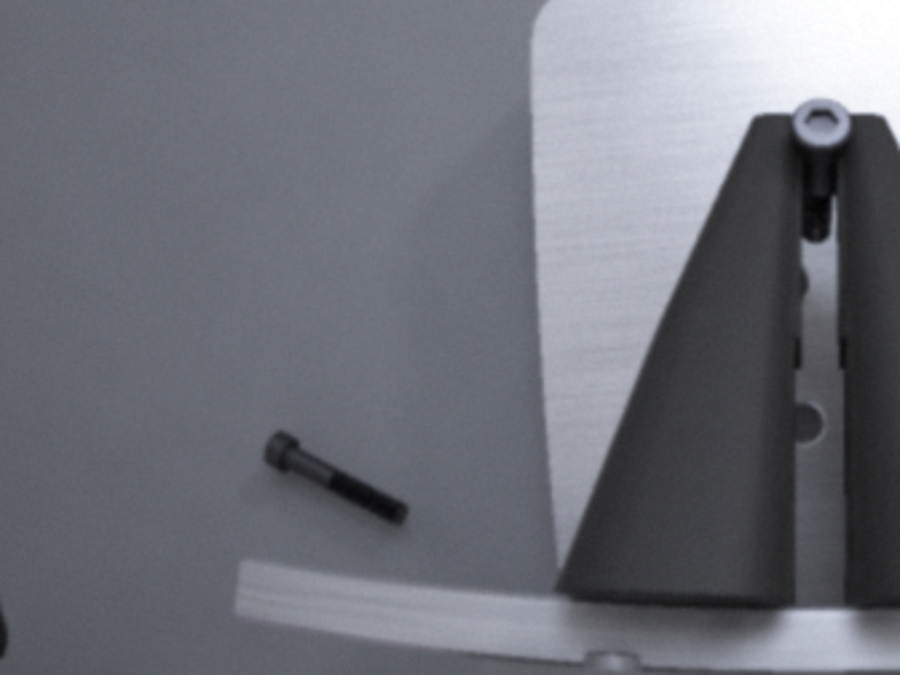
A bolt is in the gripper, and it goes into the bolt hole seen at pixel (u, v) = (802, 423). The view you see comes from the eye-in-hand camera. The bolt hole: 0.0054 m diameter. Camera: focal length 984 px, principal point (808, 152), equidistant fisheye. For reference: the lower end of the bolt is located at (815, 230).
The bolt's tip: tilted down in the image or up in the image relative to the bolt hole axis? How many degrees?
14.7 degrees down
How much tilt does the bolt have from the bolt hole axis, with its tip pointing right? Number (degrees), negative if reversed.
-1.4
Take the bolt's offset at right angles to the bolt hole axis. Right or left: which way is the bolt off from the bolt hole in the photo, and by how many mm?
Right, 1.7 mm
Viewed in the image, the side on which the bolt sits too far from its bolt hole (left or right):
Right
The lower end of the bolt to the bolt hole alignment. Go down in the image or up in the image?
down
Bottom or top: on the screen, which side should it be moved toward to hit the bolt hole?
bottom
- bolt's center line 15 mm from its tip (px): (819, 170)
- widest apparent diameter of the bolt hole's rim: 42 px
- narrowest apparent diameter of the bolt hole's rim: 41 px
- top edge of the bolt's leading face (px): (815, 215)
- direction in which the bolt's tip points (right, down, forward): [-0.02, 0.50, 0.87]
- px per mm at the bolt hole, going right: 7.8
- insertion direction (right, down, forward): [0.01, 0.26, 0.96]
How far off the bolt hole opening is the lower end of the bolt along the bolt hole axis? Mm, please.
Unclear when looking along the axis: probably 5 to 19 mm. A side view would help.
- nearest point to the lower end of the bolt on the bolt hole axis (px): (801, 424)
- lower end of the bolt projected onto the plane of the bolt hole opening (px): (815, 244)
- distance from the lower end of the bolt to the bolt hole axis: 23.4 mm
